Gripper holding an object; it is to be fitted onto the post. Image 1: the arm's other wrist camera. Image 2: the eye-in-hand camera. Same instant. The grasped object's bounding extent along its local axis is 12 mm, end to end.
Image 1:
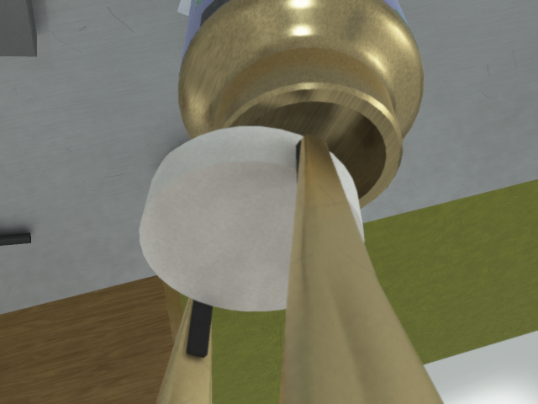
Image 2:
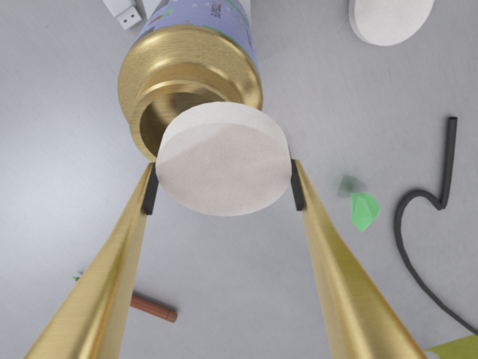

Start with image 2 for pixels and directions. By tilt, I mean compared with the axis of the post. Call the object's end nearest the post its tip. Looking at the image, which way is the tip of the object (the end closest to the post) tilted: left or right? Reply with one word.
right

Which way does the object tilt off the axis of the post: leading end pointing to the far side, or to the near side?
near side

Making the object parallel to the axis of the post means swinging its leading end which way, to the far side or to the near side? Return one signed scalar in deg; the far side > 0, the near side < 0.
+4

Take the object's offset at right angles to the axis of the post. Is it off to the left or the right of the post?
right

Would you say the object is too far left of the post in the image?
No

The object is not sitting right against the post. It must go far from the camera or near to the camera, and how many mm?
Near to the camera, by 5 mm.
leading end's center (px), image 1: [253, 211]
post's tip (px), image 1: [307, 165]
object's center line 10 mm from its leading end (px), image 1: [252, 241]
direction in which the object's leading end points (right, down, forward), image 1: [0.01, -0.69, 0.72]
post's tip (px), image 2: [187, 134]
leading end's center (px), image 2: [225, 155]
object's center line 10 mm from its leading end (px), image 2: [224, 173]
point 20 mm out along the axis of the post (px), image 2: [181, 168]
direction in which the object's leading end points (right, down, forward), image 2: [0.00, -0.74, 0.67]
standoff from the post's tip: 5 mm
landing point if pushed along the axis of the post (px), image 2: [225, 147]
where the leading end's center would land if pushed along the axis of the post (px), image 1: [253, 195]

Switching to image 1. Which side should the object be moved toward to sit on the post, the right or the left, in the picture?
right

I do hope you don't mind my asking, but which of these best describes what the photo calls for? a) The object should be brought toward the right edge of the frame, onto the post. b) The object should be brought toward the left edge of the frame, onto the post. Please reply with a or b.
a
